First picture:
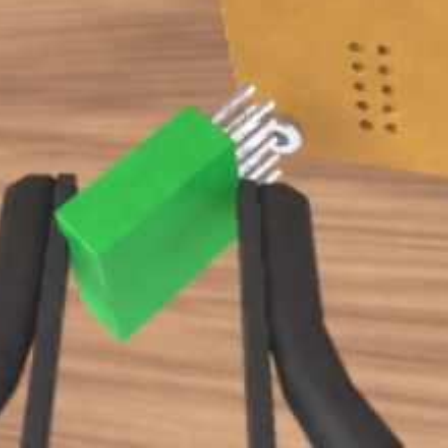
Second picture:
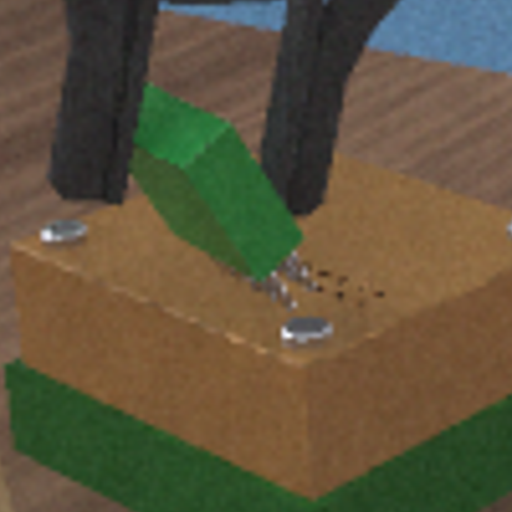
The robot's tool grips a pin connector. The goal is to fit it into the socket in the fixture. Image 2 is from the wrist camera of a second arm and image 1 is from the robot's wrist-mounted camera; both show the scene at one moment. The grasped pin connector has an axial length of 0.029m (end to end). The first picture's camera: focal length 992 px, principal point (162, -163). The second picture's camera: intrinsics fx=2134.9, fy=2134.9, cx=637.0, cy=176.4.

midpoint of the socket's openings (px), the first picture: (374, 89)
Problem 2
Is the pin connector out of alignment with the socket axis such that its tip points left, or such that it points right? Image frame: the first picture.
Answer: right
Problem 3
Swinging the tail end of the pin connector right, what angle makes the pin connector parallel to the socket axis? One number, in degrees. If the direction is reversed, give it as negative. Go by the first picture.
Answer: 28
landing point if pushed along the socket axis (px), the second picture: (270, 324)
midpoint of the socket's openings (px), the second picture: (331, 284)
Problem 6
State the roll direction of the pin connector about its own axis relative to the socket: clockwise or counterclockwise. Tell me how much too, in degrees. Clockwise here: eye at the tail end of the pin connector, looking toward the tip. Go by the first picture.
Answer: clockwise, 6°
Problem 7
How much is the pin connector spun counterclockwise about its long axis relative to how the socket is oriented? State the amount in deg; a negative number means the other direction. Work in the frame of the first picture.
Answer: -6
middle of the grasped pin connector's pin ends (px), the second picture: (267, 278)
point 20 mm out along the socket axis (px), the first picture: (344, 219)
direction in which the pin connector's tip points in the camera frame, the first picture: [0.75, -0.46, 0.48]
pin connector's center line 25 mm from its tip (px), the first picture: (117, 255)
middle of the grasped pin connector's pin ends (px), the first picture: (263, 129)
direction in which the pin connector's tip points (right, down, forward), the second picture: [0.31, 0.67, 0.68]
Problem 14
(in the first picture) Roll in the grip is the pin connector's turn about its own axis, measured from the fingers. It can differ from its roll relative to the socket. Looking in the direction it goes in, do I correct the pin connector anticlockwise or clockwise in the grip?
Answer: clockwise
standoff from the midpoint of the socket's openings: 6 mm
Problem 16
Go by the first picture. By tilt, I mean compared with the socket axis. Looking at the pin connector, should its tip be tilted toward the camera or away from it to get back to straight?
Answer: away
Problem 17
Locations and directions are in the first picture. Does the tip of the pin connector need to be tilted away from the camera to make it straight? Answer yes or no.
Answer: yes
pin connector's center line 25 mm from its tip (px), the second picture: (177, 147)
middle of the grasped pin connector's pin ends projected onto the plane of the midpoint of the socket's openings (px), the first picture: (275, 93)
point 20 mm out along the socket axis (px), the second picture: (323, 145)
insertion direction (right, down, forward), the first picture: [0.33, -0.54, 0.77]
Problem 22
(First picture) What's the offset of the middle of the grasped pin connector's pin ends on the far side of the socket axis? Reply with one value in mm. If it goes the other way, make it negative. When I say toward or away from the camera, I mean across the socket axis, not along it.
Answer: 7
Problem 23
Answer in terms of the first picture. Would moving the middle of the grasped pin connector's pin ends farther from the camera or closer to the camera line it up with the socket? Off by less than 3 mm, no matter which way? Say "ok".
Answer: closer
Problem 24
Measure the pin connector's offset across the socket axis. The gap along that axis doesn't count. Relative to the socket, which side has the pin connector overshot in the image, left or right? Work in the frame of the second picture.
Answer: Left
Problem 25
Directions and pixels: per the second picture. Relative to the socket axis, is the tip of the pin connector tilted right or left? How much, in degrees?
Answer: right, 22°
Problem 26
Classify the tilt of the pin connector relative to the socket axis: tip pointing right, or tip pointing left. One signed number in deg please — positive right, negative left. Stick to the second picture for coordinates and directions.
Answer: 22
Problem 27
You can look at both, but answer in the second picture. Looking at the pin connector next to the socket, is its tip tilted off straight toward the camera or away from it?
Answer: Its tip is tilted off away from the camera.
